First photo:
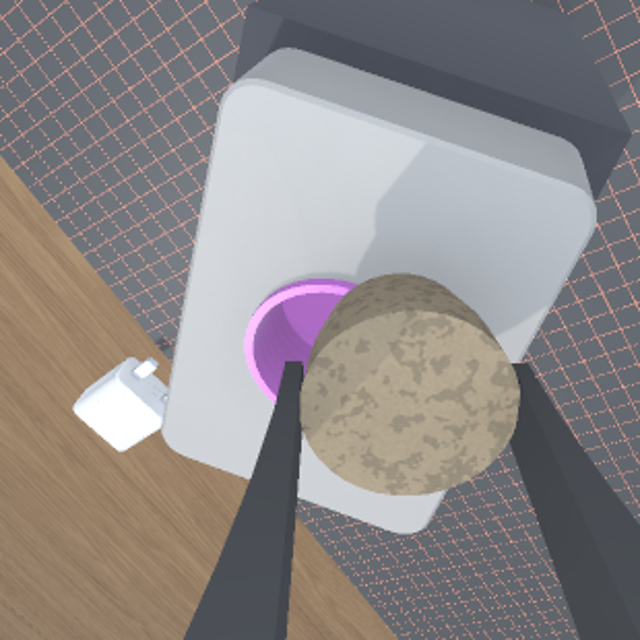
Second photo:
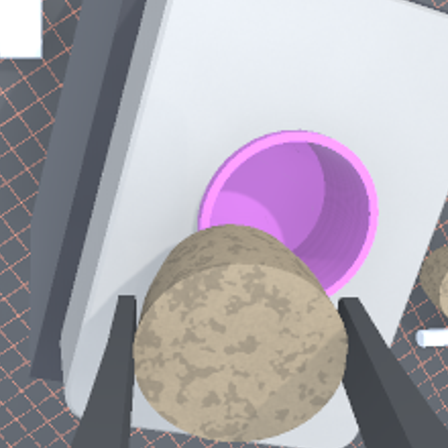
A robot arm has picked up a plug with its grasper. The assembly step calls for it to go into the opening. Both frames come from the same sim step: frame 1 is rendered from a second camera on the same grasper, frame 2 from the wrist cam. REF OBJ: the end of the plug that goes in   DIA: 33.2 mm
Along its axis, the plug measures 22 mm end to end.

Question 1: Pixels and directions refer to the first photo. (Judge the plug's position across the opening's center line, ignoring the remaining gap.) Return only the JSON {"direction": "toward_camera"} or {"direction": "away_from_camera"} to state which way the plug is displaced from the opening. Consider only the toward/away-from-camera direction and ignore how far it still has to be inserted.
{"direction": "toward_camera"}

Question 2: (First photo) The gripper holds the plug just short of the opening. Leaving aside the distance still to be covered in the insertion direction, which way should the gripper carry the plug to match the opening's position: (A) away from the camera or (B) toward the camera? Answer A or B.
A

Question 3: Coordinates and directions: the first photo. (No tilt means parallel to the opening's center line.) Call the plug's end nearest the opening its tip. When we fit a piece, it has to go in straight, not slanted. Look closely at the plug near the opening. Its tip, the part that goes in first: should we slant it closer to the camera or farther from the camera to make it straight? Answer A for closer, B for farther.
A

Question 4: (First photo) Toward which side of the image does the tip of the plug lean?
Left

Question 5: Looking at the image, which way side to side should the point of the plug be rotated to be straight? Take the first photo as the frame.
Right

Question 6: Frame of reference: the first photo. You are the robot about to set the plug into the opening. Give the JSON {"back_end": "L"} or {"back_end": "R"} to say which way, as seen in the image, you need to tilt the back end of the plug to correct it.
{"back_end": "L"}

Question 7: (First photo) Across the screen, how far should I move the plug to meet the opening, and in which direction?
11.6 mm to the left
